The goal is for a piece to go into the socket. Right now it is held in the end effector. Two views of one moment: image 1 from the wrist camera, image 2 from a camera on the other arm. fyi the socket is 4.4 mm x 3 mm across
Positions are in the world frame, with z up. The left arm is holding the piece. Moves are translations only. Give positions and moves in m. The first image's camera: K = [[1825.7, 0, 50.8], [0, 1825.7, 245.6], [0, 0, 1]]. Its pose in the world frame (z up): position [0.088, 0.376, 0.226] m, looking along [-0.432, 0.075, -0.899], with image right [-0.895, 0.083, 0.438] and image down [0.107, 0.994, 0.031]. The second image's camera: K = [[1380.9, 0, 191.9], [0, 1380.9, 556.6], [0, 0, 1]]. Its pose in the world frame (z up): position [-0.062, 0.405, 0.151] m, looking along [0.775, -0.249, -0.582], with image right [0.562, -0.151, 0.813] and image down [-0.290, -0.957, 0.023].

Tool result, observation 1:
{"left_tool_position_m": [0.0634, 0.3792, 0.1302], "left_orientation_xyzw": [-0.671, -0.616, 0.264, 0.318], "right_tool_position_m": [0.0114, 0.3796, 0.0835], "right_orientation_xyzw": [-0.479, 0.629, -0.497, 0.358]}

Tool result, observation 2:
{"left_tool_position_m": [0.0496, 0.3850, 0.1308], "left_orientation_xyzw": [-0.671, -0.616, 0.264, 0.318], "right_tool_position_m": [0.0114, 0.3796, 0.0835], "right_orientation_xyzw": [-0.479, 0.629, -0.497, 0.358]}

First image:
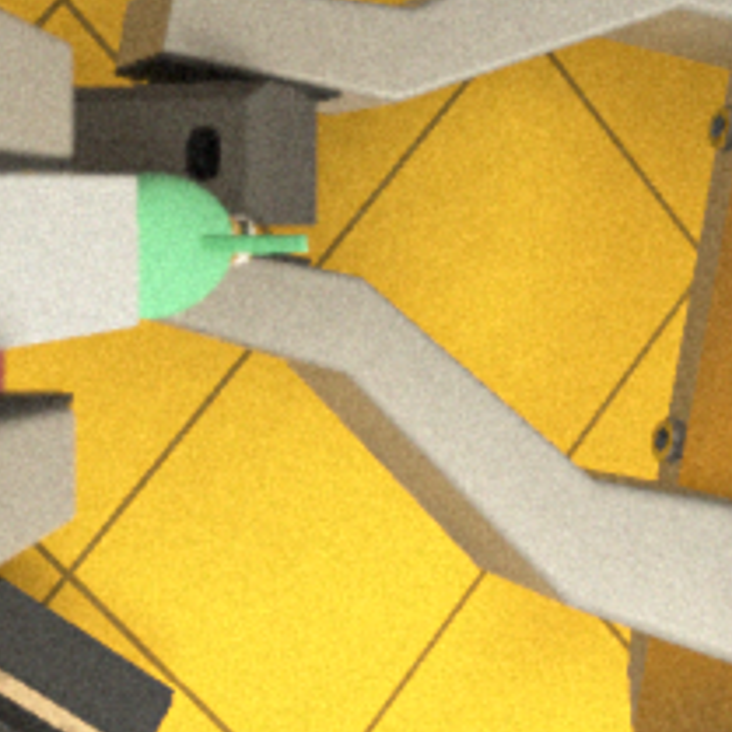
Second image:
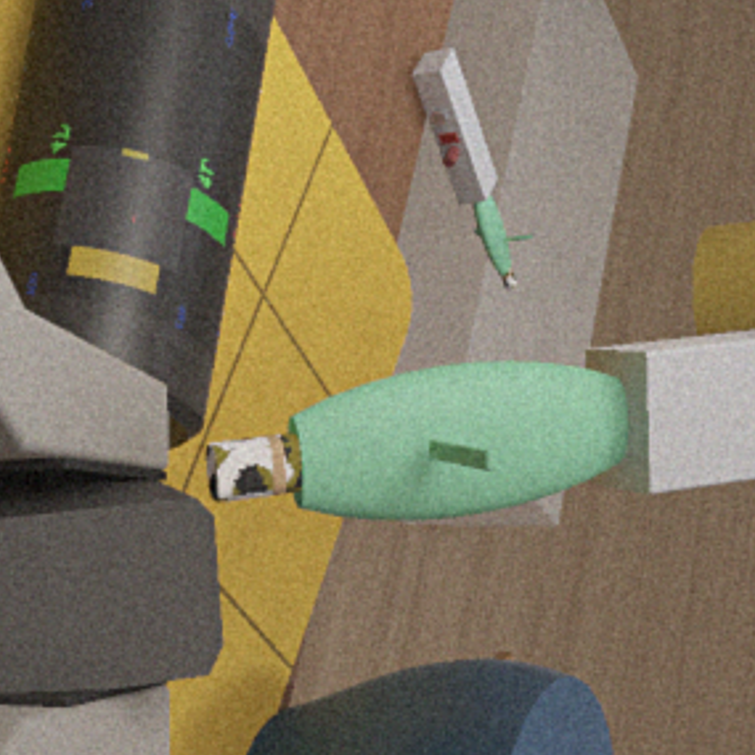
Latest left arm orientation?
[-0.671, -0.616, 0.264, 0.318]

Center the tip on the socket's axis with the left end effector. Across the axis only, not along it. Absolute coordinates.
[0.0509, 0.3779, 0.1282]
